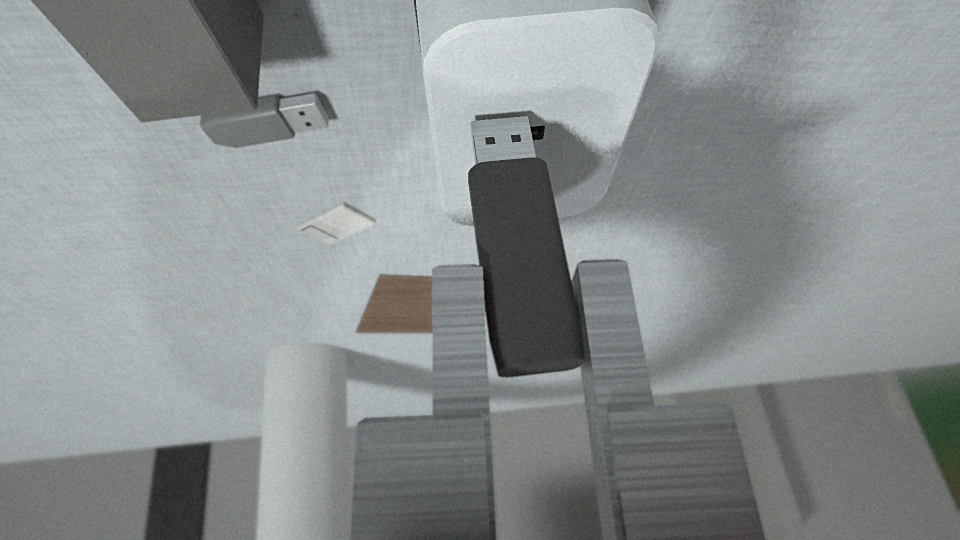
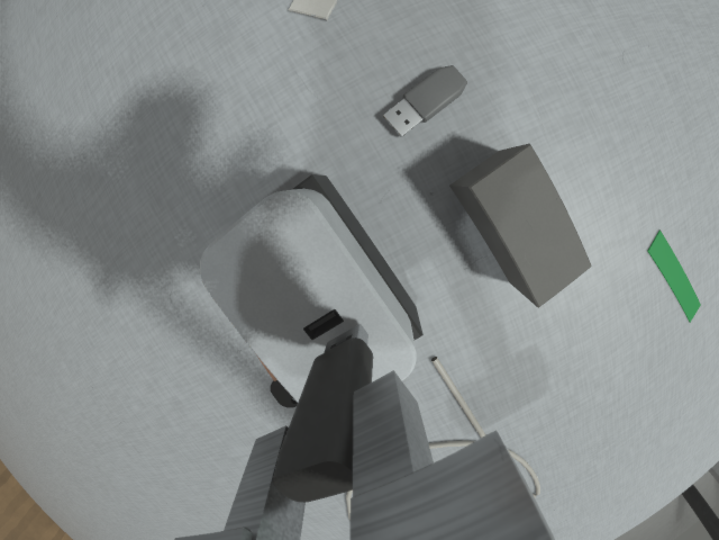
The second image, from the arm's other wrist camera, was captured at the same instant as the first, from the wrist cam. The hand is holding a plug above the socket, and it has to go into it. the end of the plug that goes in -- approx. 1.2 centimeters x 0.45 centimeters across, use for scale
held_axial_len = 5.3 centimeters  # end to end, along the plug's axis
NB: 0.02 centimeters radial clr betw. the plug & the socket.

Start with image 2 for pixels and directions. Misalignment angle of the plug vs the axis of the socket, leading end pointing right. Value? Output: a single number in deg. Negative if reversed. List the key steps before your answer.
Leading end at (347, 338)
50 mm back along its center line: (317, 472)
If it were straight, that would be at (317, 472)
The difference has a component of 0.0 px right
At about 6.08 px/mm, that's 0.0 / 6.08 = 0.0 mm
Its tail end leans asin(0.0 / 50) = 0° that way
Answer: 0

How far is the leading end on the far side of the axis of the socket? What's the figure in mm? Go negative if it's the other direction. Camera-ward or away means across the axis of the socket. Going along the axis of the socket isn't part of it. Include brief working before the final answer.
Image 2: leading end at (347, 338), socket at (323, 325)
Image 1: leading end at (498, 124), socket at (516, 135)
Let g be the gap along the axis, d the offset away from image 2's camera, and s the offset to the right in image 2
s ≈ 8.2 mm
In image 2 it looks 1.0 mm out along the axis: 0.45 g + 0.89 d - 0.08 s = 1.0
In image 1 it looks -2.8 mm out along the axis: 0.79 g - 0.3 d - 0.54 s = -2.8
Solving: g = 2.3 mm, d = 0.7 mm
Answer: +0.7

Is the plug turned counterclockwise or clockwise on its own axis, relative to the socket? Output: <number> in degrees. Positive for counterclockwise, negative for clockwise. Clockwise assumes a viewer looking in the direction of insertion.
-1

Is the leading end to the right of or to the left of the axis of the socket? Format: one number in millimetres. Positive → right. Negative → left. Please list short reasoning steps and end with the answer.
Leading end at (347, 338), socket at (323, 325)
Gap along the axis ≈ 2.3 mm
Pushed straight in, it lands at (348, 335)
Its miss has a component of 27.3 px right
Scale that way ≈ 3.34 px/mm
Offset = 27.3 / 3.34 = 8.2 mm
Answer: +8.2

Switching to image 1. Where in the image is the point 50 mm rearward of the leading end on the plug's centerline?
(537, 354)

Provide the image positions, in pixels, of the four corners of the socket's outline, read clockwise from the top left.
(489, 130), (545, 125), (543, 139), (489, 144)

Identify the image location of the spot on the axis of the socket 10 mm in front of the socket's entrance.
(523, 172)

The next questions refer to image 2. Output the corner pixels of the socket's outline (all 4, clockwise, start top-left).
(302, 328), (334, 308), (344, 321), (311, 340)

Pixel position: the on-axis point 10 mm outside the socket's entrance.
(316, 340)

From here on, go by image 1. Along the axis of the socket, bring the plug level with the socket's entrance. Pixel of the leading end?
(497, 116)
